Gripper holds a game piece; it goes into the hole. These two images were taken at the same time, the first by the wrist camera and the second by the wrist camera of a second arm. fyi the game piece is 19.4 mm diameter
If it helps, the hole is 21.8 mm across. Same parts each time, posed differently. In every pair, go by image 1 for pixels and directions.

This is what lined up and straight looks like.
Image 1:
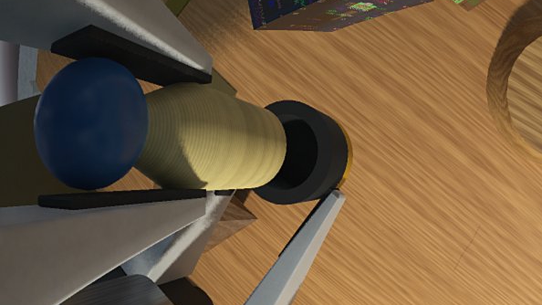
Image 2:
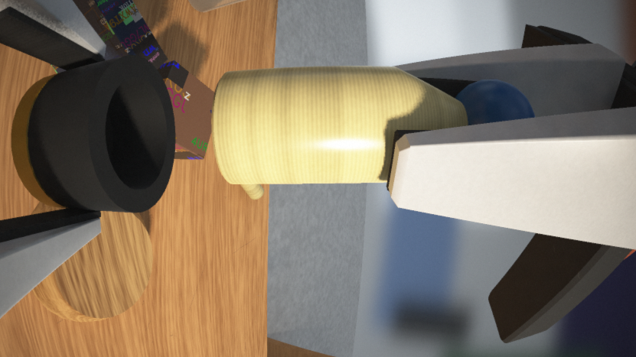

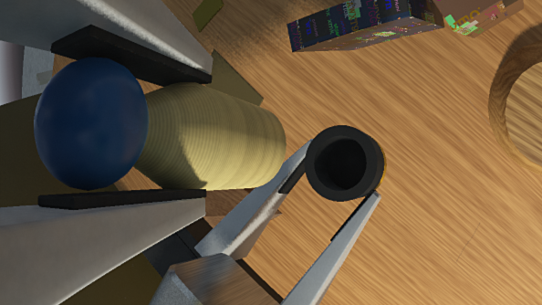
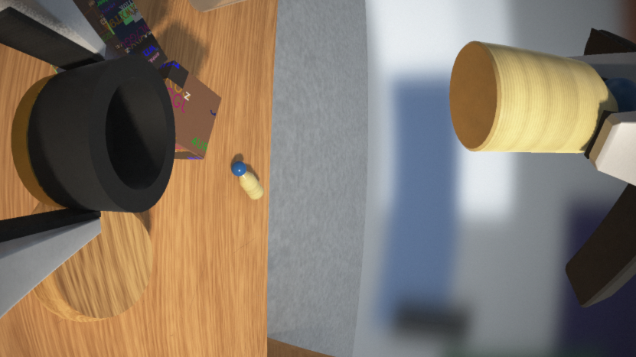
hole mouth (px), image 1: (339, 163)
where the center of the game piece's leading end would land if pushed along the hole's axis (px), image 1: (327, 159)

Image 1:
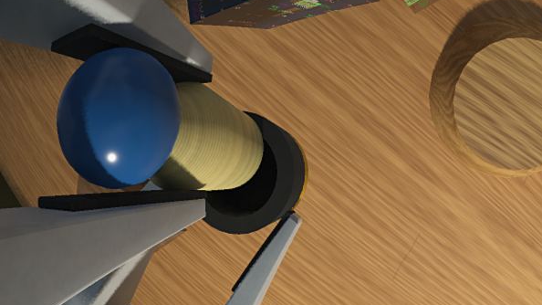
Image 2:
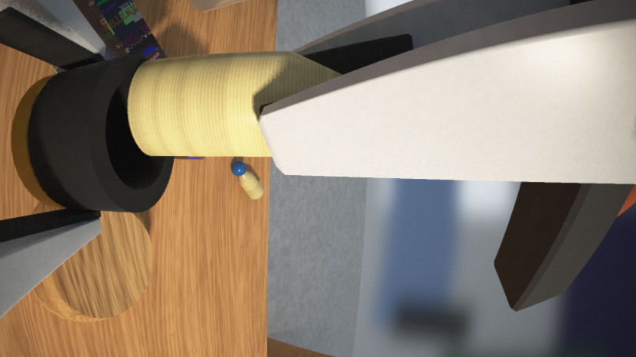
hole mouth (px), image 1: (235, 172)
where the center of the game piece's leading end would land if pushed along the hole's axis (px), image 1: (227, 149)

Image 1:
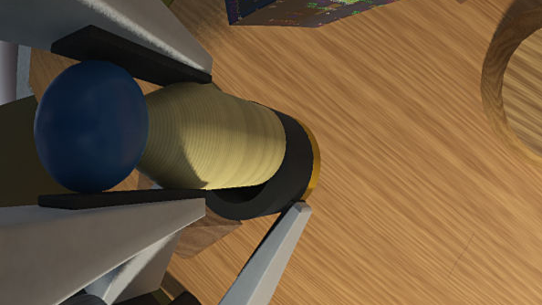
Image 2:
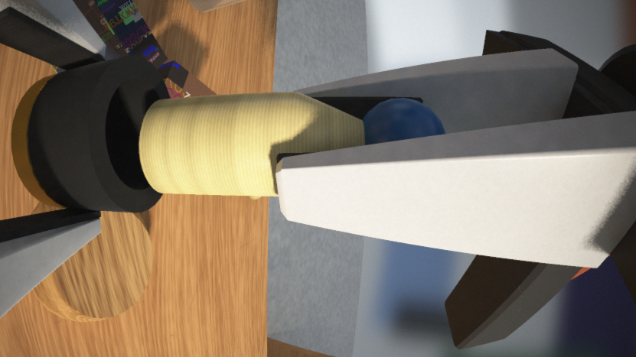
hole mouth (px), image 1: (235, 160)
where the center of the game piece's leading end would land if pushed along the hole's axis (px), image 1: (254, 145)
